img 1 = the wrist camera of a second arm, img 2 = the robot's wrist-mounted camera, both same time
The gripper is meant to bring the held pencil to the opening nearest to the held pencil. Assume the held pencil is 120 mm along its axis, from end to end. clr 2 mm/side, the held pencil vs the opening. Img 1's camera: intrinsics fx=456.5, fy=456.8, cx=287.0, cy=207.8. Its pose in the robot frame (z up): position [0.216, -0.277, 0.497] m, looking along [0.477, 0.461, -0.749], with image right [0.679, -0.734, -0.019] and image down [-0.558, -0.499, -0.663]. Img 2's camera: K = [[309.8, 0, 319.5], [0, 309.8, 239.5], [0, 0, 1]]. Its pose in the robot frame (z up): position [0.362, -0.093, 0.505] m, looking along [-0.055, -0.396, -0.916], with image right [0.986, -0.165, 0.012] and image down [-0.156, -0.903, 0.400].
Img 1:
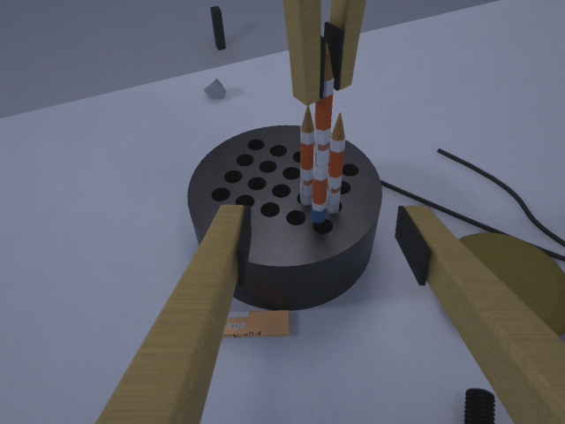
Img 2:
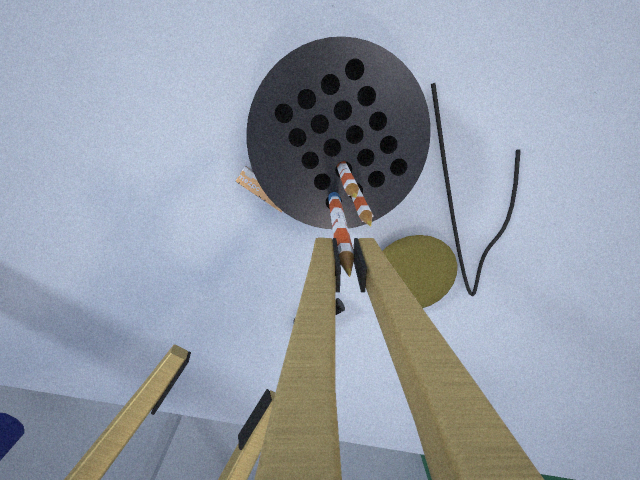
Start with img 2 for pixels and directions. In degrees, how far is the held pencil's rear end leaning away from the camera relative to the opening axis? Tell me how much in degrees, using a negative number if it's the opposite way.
0
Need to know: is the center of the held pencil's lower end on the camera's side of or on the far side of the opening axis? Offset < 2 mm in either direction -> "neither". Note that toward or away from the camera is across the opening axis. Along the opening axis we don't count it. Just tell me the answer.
camera's side
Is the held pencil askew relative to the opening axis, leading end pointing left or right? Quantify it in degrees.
0°
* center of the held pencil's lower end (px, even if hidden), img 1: (318, 218)
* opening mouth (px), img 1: (322, 226)
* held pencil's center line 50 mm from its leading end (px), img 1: (321, 160)
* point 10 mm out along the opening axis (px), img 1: (323, 215)
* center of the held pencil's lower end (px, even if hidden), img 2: (334, 197)
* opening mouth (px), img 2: (333, 202)
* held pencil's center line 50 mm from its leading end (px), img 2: (338, 219)
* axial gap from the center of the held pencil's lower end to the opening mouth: 2.9 mm
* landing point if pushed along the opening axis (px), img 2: (333, 196)
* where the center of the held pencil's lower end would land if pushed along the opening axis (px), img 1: (318, 221)
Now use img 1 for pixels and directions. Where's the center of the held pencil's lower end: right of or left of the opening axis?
left
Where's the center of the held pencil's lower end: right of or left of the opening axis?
left
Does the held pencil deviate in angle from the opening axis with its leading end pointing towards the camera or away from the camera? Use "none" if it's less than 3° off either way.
none
